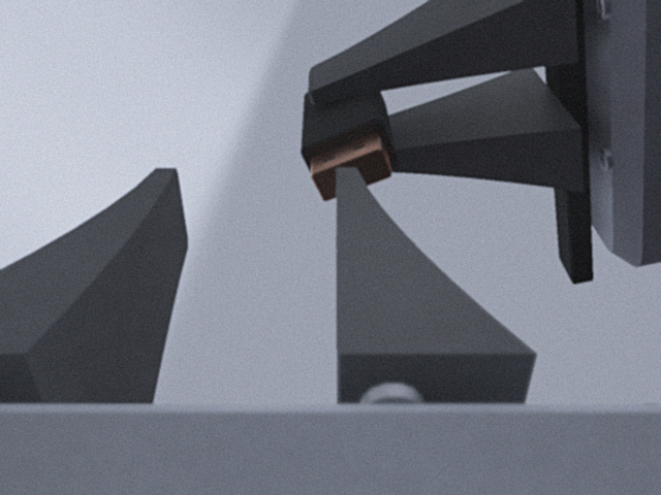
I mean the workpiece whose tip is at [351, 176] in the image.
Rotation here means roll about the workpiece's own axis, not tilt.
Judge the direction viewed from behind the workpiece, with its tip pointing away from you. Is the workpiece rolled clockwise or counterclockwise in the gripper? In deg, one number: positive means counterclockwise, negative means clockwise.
-9
